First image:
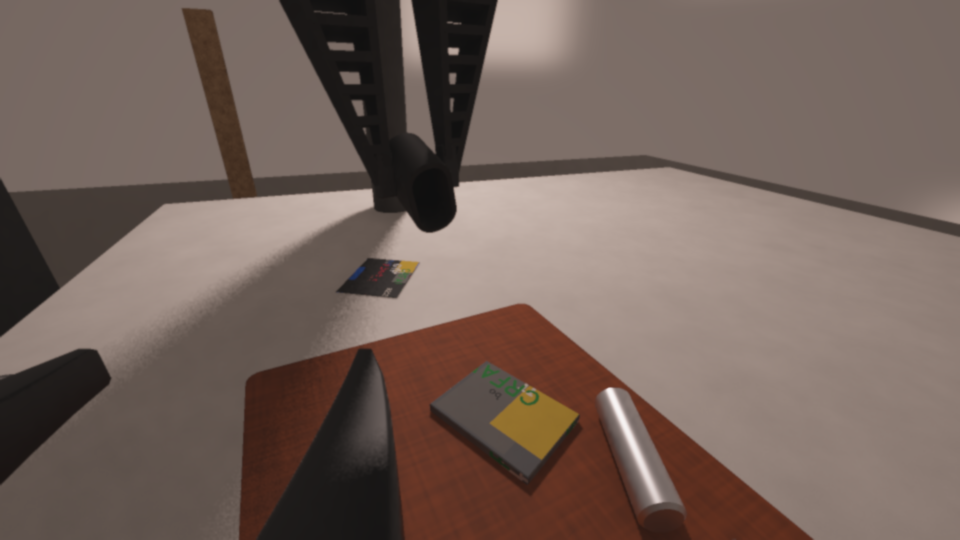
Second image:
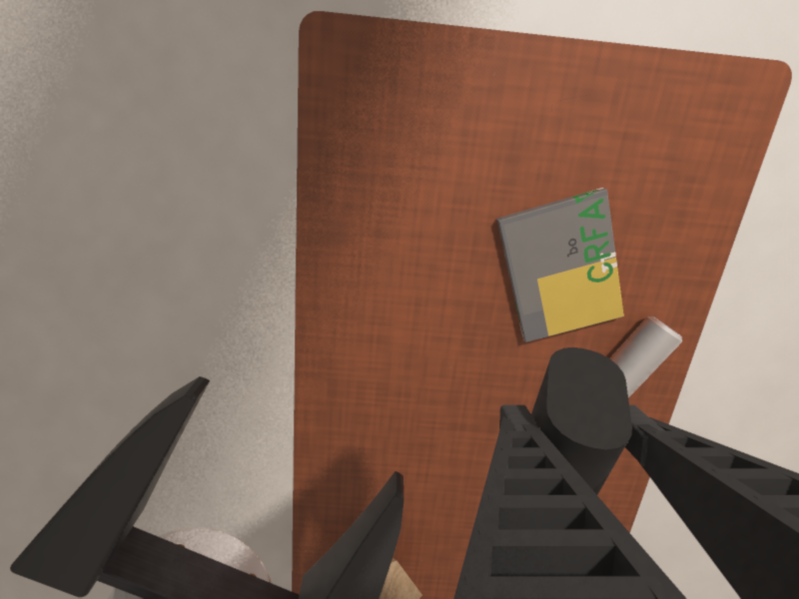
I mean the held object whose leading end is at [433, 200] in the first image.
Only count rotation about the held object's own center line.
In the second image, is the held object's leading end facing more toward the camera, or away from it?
away
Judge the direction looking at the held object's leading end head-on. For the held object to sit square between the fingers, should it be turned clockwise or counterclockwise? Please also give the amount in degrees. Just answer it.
17 degrees clockwise
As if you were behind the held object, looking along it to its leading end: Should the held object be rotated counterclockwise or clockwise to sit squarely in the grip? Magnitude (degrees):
17 degrees counterclockwise
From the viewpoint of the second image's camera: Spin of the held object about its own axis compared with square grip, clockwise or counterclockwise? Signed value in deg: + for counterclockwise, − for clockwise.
-17
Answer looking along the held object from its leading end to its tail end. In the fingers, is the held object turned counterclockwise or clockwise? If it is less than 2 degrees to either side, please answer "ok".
counterclockwise
